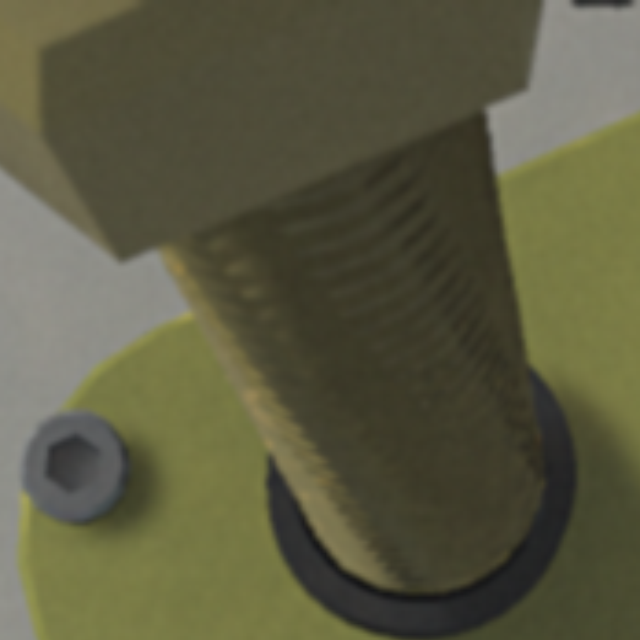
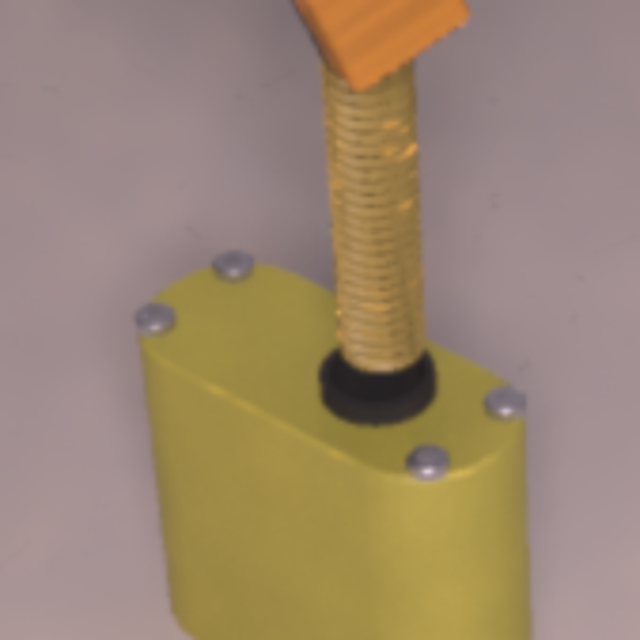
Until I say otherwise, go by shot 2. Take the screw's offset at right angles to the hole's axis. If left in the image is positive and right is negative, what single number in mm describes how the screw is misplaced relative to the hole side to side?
-1 mm
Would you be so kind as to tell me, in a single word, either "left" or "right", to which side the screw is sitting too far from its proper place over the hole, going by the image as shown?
right
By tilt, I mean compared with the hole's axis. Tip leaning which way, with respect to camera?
Away from the camera.
